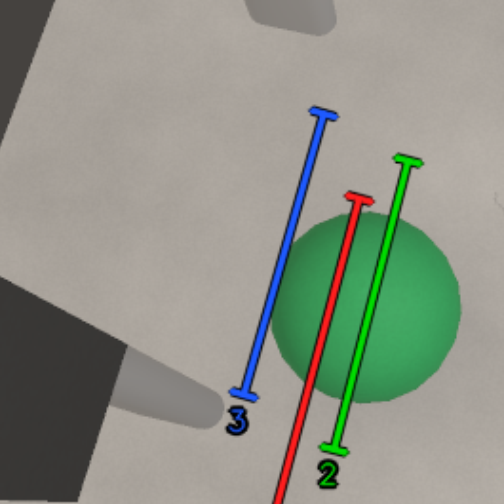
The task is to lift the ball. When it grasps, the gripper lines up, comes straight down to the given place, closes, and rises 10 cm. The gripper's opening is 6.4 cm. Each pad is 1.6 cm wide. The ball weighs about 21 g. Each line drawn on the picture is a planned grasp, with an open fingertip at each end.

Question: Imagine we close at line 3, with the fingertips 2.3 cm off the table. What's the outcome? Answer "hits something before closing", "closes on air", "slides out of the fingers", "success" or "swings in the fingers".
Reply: slides out of the fingers
